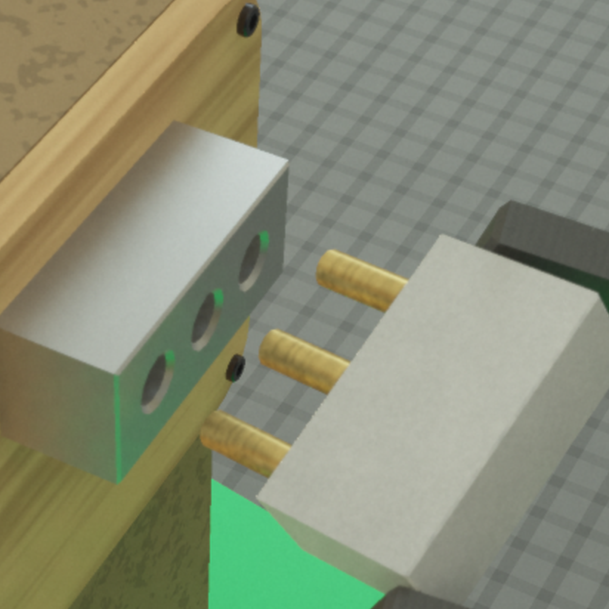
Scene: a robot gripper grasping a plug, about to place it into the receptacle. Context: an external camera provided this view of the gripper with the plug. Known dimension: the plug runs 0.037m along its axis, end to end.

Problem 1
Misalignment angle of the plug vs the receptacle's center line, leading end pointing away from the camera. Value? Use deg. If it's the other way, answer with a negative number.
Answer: 20

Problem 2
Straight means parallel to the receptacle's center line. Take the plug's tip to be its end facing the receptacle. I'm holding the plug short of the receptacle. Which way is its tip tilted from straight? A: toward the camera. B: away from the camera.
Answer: B

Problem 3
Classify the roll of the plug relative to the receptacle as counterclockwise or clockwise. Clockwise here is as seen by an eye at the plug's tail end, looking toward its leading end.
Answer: Counterclockwise

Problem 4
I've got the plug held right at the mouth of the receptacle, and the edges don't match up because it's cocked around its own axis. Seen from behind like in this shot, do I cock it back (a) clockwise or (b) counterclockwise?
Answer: a

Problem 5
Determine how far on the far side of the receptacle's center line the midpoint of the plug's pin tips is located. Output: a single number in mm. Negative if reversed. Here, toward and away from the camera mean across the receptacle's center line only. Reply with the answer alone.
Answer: 0.9

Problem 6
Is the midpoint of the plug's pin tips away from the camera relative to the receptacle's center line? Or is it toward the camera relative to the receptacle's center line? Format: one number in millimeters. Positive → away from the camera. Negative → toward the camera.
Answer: 0.9

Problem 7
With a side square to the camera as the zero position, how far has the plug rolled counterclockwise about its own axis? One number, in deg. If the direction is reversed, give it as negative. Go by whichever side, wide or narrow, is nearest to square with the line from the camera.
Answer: -17

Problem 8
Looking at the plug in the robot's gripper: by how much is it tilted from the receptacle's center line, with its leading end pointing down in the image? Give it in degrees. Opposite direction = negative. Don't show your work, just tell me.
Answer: -3

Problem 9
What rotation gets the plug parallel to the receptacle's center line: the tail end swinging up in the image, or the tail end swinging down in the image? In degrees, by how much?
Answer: Up, 3°

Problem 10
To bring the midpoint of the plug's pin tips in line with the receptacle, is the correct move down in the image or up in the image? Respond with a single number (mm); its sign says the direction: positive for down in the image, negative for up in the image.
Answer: -0.4

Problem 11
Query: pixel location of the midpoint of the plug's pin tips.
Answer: [272, 347]

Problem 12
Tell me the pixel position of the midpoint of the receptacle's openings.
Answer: [207, 319]

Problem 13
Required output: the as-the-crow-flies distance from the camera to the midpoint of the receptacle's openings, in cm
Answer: 23.9 cm

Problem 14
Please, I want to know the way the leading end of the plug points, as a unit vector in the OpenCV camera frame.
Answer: [-0.69, -0.37, 0.62]

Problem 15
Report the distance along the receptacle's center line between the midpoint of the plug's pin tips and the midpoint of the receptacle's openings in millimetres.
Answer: 8.6 mm

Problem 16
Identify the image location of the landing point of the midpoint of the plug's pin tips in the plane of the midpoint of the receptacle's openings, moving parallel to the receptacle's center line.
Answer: [208, 323]

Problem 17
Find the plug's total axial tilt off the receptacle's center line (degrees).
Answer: 20°
